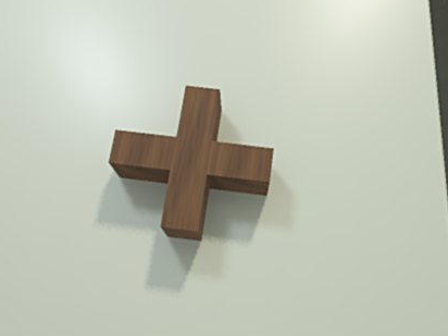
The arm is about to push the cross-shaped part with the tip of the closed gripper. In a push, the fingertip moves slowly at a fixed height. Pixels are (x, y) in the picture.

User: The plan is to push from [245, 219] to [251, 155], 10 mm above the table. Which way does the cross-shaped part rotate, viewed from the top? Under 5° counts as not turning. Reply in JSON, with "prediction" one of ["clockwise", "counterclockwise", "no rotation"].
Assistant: {"prediction": "counterclockwise"}
